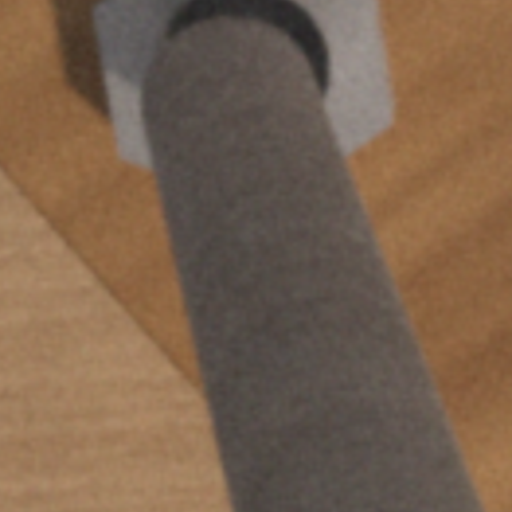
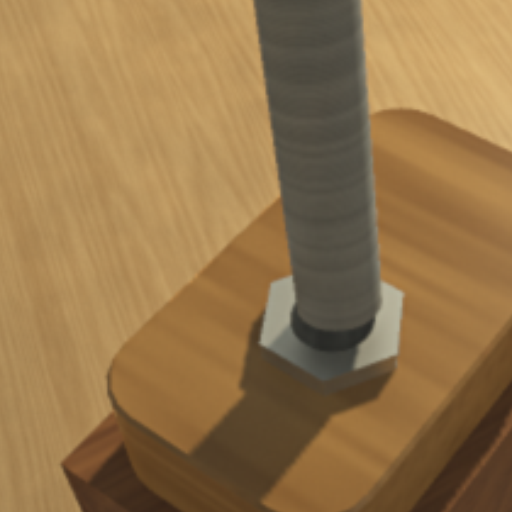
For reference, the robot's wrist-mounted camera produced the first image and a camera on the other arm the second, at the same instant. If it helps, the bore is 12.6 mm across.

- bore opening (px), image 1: [242, 67]
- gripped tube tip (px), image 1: [227, 99]
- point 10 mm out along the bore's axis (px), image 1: [229, 119]
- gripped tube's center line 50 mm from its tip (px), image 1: [327, 420]
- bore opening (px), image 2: [332, 317]
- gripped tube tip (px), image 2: [339, 302]
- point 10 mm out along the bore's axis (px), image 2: [331, 272]
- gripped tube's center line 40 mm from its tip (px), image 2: [311, 40]
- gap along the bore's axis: 4.0 mm
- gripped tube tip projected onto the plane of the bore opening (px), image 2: [339, 319]
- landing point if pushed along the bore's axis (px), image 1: [233, 78]
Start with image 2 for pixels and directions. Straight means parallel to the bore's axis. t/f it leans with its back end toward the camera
false
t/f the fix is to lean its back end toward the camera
true
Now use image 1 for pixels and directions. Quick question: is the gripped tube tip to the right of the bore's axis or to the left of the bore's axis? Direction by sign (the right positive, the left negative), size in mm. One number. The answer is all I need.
-0.5
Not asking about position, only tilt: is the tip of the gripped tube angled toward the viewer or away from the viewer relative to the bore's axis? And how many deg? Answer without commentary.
away, 4°
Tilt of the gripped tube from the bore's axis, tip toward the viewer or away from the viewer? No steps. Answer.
away
